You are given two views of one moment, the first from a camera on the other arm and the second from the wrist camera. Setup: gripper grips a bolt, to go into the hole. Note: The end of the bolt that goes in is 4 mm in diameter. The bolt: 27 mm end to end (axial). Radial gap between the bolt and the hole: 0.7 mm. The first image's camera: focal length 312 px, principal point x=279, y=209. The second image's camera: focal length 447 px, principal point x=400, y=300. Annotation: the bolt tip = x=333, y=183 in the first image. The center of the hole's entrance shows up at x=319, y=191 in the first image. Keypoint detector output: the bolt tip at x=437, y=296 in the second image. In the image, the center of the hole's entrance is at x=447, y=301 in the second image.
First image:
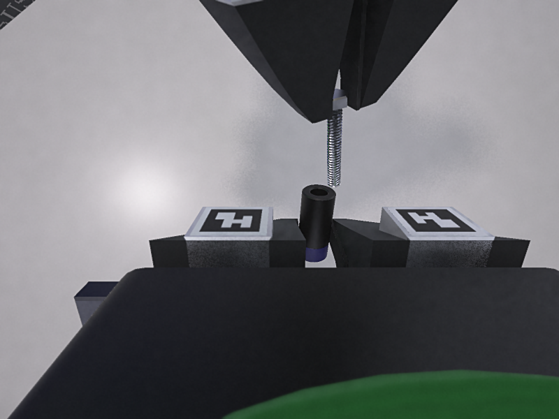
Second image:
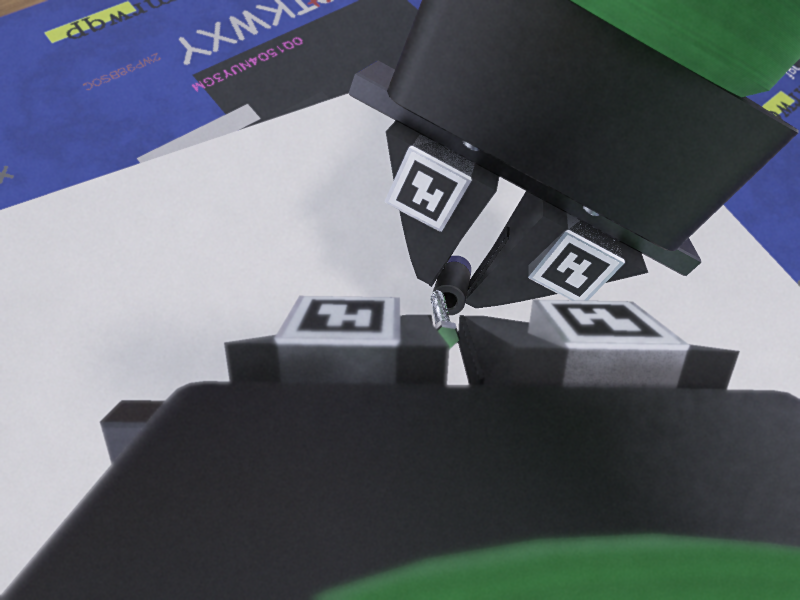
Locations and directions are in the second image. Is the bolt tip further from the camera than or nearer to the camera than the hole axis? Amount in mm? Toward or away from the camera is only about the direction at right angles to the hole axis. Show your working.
The second image: tip at x=437, y=296, hole at x=447, y=301
The first image: tip at x=333, y=183, hole at x=319, y=191
Let g be the gap along the axis, d the offset away from the second image's camera, and s the offset to the right in the second image
s ≈ -3.4 mm
In the second image it looks -0.5 mm out along the axis: 0.48 g + 0.88 d + 0.02 s = -0.5
In the first image it looks 2.8 mm out along the axis: 0.9 g + 0.41 d - 0.17 s = 2.8
Solving: g = 3.6 mm, d = -2.4 mm
=> 2.4 mm nearer
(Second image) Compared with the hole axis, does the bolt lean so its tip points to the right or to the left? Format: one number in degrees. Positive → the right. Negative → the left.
-11
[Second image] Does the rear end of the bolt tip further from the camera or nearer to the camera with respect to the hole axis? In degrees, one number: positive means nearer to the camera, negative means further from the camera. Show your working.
Tip at x=437, y=296
20 mm back along its center line: x=443, y=325
If it were straight, that would be at x=425, y=331
The difference has a component of 10.2 px nearer to the camera
At about 3.34 px/mm, that's 10.2 / 3.34 = 3.1 mm
Its rear end leans asin(3.1 / 20) = 9° that way, so its tip points further from the camera
=> 9
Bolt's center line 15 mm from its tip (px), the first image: x=334, y=138
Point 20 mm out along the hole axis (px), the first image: x=326, y=127
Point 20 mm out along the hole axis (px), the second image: x=438, y=336
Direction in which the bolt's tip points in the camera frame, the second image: [0.00, -0.37, 0.93]
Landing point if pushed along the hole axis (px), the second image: x=438, y=291
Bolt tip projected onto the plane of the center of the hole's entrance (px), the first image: x=332, y=194
